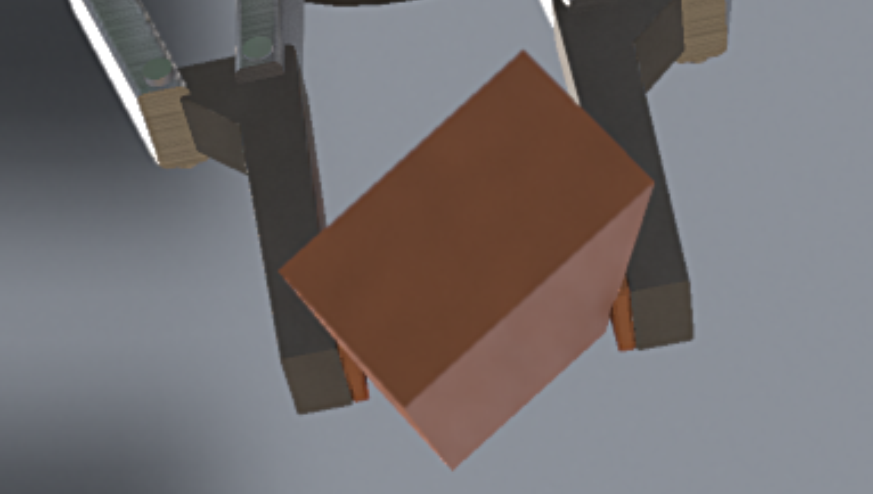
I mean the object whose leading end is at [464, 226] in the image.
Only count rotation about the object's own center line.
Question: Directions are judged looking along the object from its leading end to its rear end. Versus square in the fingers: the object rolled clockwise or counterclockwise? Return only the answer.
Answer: counterclockwise
